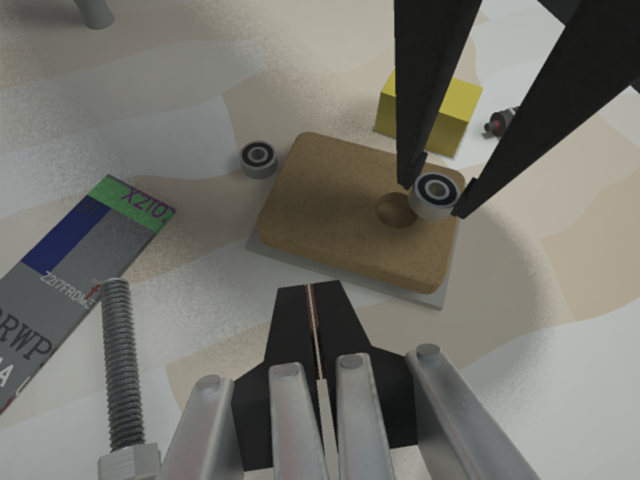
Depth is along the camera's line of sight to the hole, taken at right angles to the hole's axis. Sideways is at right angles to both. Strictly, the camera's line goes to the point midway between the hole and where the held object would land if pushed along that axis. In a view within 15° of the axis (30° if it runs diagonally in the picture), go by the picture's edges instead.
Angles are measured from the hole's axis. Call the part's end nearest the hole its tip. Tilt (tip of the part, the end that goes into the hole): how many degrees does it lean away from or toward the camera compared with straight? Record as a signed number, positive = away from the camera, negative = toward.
-5°

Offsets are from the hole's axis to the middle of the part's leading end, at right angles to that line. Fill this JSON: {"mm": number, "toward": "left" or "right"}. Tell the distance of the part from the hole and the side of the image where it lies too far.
{"mm": 13, "toward": "right"}

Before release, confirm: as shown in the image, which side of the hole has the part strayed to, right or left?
Right
